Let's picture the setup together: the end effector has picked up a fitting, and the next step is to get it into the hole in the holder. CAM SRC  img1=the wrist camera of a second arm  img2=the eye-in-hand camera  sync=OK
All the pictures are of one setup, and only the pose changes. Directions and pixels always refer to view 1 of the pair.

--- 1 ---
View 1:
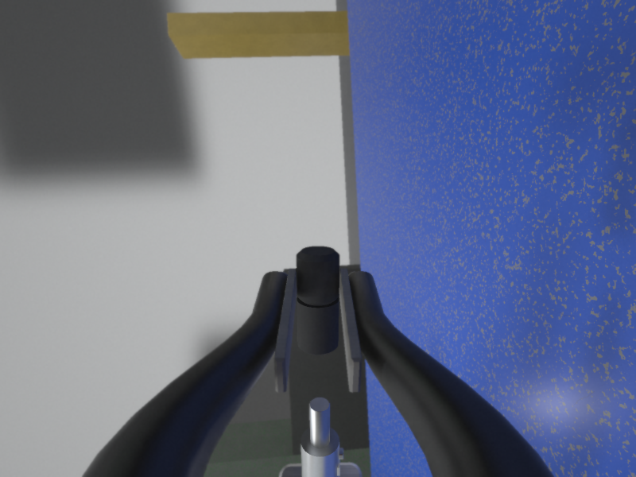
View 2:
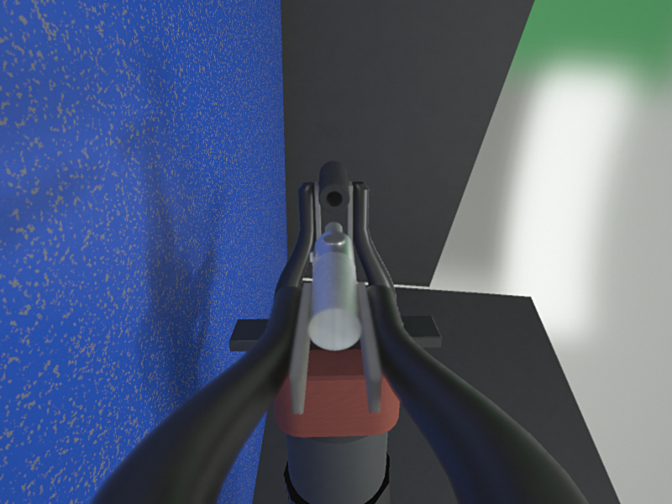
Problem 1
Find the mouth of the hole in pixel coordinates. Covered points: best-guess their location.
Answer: x=318, y=344
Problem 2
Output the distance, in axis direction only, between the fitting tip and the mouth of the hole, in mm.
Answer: 16.2

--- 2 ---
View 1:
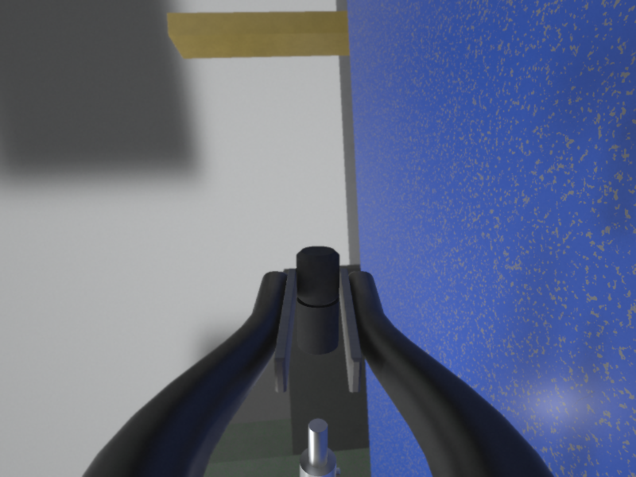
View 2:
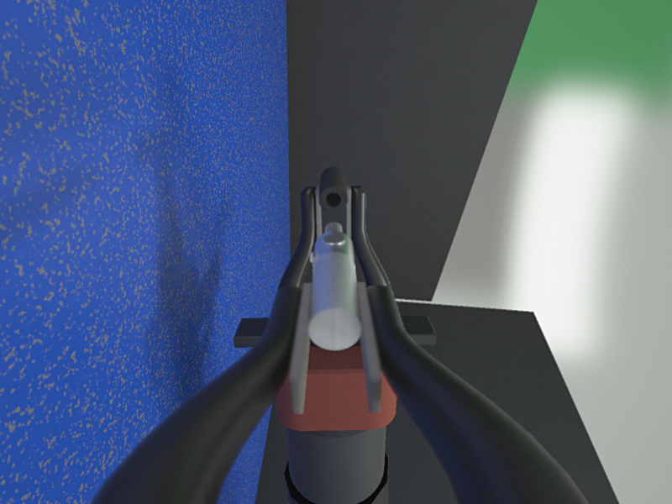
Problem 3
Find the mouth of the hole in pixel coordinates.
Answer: x=318, y=344
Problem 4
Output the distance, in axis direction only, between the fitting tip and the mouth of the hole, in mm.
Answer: 26.0

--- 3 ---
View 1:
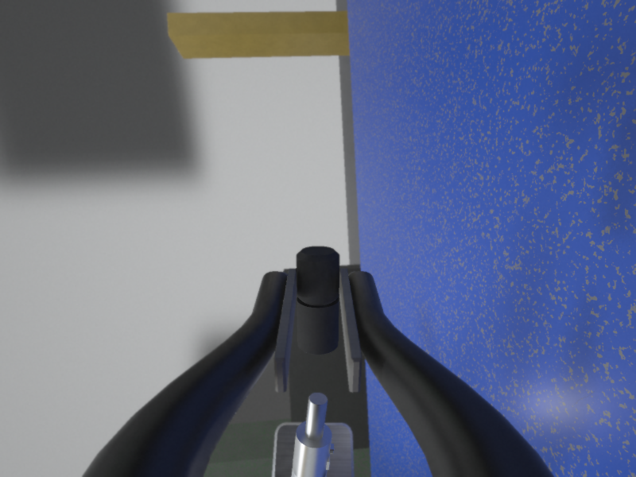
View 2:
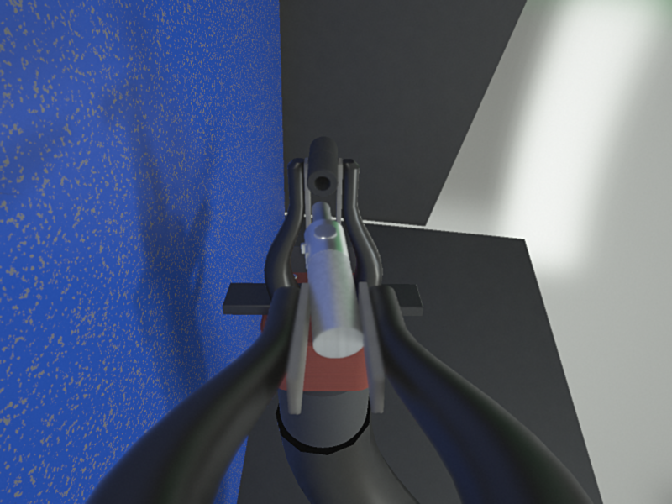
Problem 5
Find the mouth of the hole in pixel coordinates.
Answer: x=318, y=344
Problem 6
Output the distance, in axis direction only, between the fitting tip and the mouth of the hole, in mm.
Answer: 19.7

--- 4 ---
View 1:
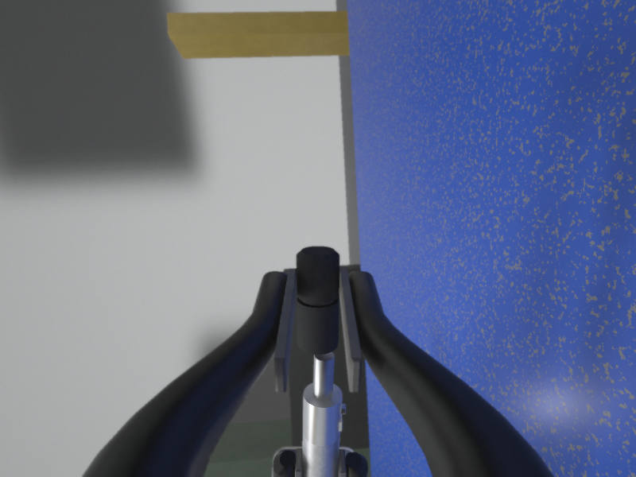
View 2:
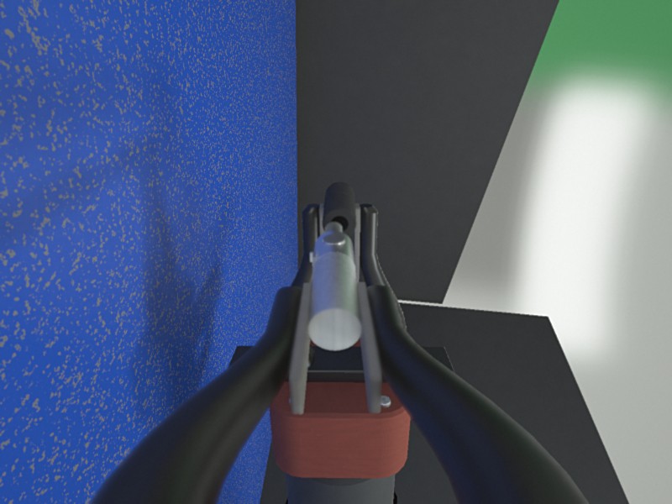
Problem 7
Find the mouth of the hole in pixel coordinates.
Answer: x=318, y=344
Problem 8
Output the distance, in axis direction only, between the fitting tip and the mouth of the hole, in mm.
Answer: 2.9

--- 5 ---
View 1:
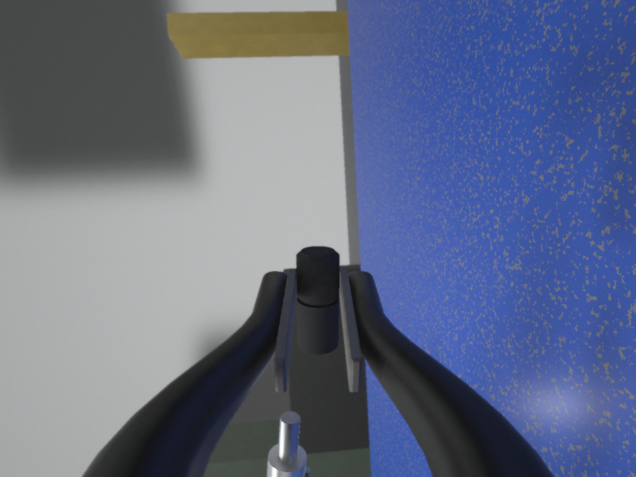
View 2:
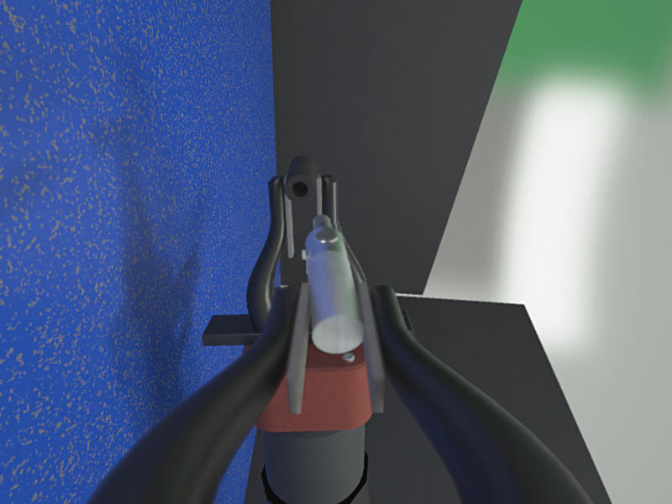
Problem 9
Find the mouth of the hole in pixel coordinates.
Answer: x=318, y=344
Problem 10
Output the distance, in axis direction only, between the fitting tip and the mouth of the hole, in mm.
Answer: 20.6

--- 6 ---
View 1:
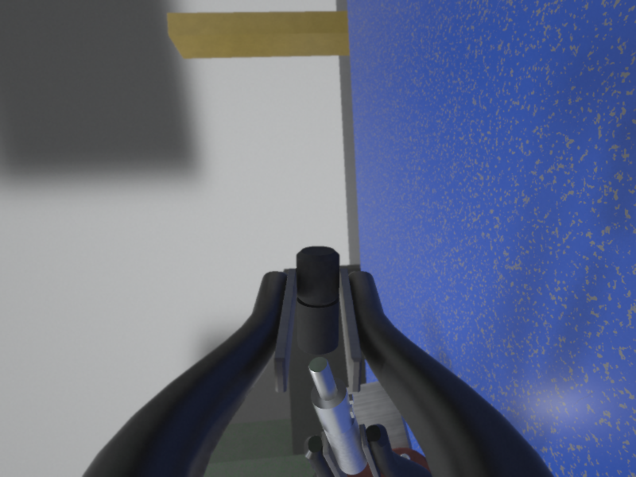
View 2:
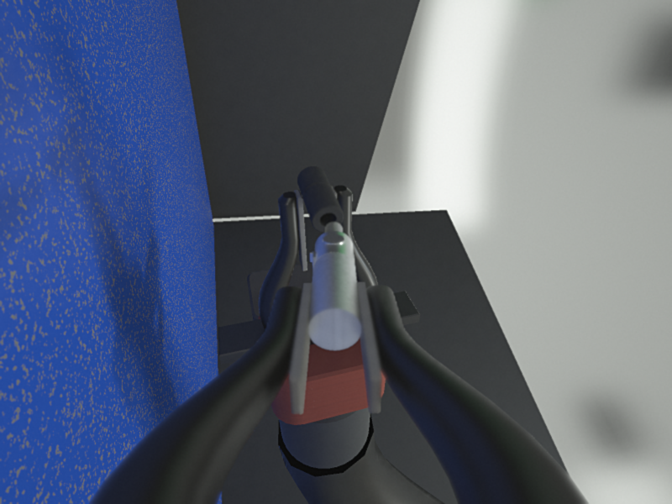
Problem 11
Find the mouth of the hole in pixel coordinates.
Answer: x=318, y=344
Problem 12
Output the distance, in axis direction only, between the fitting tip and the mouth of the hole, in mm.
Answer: 7.3
